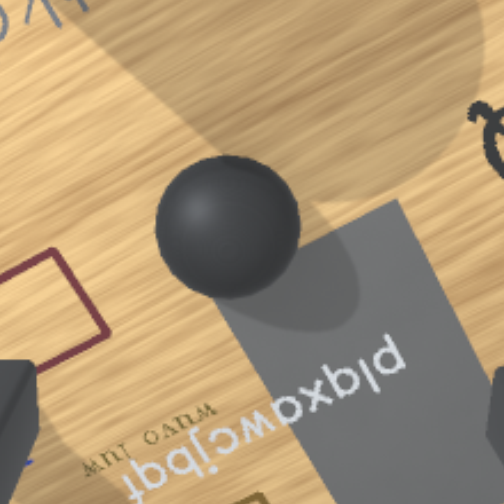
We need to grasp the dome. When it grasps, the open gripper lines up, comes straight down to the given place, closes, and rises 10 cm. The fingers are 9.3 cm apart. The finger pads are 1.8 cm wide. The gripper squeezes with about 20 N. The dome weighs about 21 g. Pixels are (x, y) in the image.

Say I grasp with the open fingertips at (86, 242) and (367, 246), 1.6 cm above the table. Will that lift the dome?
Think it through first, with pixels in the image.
Way in: clear.
The fingers overlap it by 1.0 cm from their tips.
They meet a corner or a slope.
That's too steep for friction to hold.
Answer: No
